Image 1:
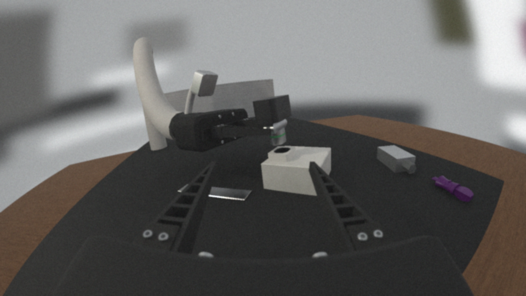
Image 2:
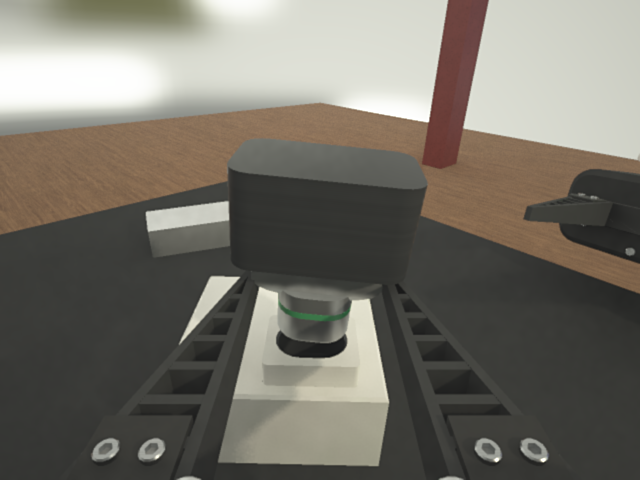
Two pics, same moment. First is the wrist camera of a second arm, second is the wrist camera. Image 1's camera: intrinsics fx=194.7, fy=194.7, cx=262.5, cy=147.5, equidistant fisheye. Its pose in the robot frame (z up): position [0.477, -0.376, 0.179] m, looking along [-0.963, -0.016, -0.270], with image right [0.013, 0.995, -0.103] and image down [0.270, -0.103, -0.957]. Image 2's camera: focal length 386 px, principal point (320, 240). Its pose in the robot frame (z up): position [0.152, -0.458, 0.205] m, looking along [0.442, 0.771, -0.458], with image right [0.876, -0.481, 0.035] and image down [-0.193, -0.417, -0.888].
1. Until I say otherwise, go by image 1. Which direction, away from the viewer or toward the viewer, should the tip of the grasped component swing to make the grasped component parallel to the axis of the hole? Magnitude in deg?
1.4 degrees toward

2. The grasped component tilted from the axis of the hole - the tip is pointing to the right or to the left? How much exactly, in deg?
3.8 degrees right

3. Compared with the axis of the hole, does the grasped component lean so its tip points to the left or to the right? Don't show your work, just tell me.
Right

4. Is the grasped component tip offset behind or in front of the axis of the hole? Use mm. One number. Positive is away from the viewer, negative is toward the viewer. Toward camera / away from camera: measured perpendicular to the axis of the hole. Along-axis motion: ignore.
1.8

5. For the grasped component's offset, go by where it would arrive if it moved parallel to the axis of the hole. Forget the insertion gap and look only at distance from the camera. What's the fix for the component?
Move it toward the camera.

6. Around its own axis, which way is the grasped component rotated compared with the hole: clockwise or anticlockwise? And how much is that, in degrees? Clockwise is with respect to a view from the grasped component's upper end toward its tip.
2.9 degrees clockwise

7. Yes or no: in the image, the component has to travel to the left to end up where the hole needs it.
No
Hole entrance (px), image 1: (282, 150)
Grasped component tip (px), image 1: (278, 142)
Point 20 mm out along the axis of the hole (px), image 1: (281, 136)
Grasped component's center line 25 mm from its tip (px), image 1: (276, 125)
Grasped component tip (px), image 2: (312, 324)
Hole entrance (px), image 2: (311, 338)
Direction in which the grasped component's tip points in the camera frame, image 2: [-0.08, 0.86, 0.50]
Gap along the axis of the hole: 11.1 mm
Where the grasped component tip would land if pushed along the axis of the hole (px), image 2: (311, 346)
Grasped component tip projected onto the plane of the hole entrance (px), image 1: (279, 150)

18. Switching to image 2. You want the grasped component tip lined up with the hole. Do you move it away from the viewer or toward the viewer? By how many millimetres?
4.5 mm away

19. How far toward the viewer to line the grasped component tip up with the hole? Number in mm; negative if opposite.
-4.5
